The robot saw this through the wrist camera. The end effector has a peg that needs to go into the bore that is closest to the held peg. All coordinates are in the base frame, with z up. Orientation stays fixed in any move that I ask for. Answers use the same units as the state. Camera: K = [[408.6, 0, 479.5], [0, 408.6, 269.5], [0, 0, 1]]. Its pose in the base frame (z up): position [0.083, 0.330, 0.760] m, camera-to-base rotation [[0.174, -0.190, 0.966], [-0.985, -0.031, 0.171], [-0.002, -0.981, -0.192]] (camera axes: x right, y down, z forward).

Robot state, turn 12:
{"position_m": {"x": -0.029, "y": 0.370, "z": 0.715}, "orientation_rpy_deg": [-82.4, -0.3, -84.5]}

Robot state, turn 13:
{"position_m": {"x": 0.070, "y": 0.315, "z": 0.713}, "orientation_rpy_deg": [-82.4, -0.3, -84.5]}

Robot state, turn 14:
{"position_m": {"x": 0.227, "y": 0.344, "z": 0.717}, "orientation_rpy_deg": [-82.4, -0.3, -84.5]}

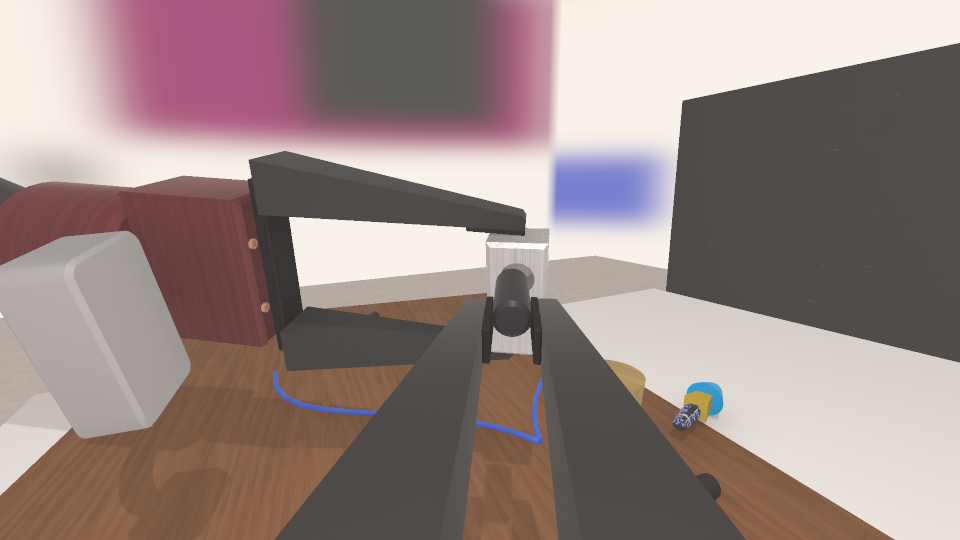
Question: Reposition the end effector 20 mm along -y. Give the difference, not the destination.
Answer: {"x": 0.000, "y": -0.020, "z": 0.000}
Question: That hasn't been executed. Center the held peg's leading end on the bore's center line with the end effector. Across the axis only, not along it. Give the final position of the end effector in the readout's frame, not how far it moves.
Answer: {"x": 0.227, "y": 0.343, "z": 0.715}
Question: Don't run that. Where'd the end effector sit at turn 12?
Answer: {"x": -0.029, "y": 0.370, "z": 0.715}
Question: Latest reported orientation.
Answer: [-82.4, -0.3, -84.5]
